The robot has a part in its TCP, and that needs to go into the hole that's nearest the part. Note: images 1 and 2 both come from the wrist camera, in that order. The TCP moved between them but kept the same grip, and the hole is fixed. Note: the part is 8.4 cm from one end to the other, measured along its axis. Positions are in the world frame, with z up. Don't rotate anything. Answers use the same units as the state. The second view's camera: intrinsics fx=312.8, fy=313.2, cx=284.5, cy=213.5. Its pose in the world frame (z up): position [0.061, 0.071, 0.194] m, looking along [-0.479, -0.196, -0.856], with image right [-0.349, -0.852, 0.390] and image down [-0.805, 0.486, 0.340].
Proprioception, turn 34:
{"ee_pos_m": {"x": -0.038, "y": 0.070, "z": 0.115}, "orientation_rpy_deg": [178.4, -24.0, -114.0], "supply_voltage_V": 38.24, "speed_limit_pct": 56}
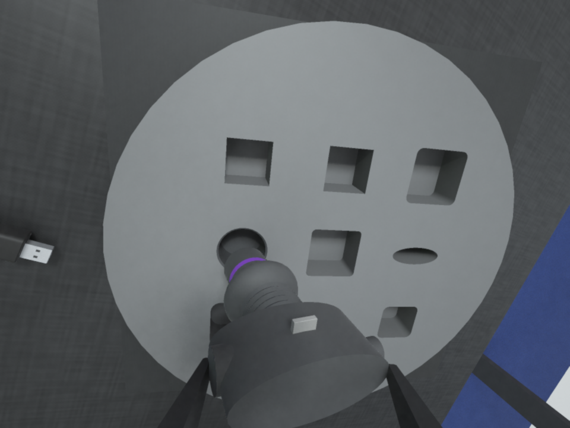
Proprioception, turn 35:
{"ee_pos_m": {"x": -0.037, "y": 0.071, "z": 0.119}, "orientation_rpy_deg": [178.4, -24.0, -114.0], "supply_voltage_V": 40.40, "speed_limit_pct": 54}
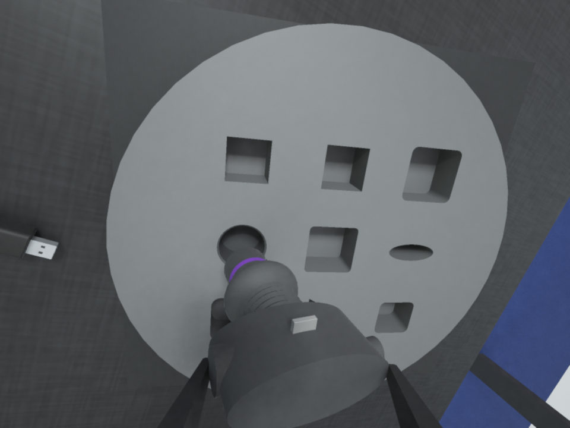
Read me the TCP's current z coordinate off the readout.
0.119

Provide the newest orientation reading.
[178.4, -24.0, -114.0]
